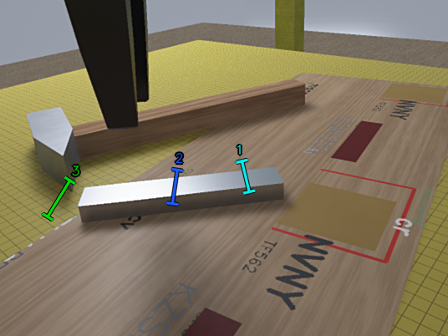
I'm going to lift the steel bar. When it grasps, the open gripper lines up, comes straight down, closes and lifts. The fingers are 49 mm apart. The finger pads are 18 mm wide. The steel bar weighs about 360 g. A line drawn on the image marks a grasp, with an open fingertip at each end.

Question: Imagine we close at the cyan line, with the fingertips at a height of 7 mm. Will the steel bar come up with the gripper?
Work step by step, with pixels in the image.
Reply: Open fingertips: [241, 161] and [249, 191]
Way in: a finger hits the steel bar at [259, 183].
Answer: No.
